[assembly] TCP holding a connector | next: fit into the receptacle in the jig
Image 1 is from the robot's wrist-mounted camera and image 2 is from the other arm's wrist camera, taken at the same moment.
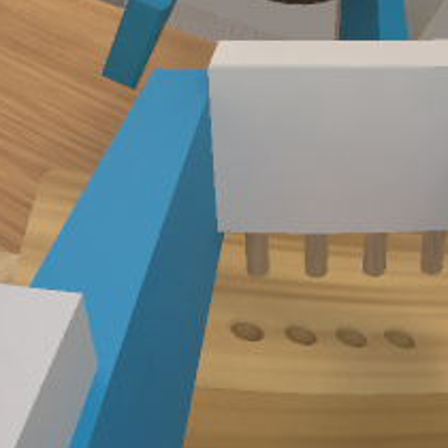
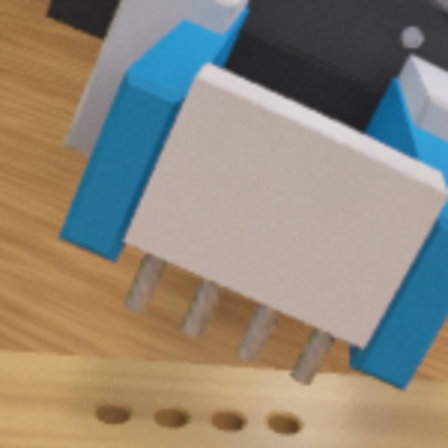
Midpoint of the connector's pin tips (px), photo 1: (345, 270)
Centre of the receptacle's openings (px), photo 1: (327, 334)
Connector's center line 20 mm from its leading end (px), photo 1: (348, 144)
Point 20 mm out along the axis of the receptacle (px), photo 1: (366, 220)
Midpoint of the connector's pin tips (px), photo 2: (218, 342)
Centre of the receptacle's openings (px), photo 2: (199, 417)
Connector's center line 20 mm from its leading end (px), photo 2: (282, 212)
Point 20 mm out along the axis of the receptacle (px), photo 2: (219, 292)
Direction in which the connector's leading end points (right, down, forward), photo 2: [-0.42, 0.79, 0.44]
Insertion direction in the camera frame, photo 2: [-0.17, 0.81, 0.56]
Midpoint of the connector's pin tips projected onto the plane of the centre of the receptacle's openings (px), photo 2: (206, 415)
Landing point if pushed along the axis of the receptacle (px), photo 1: (322, 337)
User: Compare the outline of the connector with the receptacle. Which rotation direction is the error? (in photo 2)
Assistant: Clockwise
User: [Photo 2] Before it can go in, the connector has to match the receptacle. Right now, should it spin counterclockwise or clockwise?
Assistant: counterclockwise
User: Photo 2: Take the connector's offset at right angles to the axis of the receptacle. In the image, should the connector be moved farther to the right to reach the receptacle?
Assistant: No
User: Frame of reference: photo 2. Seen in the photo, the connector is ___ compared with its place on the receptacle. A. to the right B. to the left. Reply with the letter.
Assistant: A
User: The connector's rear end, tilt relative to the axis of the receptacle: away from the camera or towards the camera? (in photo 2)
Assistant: Away
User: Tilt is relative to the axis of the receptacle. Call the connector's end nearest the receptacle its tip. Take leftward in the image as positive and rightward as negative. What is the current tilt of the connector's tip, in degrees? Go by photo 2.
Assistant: 14.8°
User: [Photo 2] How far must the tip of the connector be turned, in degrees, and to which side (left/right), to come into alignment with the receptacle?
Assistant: 14.8 degrees, right
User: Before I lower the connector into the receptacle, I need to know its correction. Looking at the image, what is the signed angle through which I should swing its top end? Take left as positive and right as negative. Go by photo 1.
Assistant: -12.7°
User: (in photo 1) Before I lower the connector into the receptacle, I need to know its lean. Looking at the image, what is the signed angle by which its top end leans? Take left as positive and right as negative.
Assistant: 12.7°
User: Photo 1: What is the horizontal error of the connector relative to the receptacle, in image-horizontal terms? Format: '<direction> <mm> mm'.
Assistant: left 1 mm
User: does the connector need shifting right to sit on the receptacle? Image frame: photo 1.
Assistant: yes
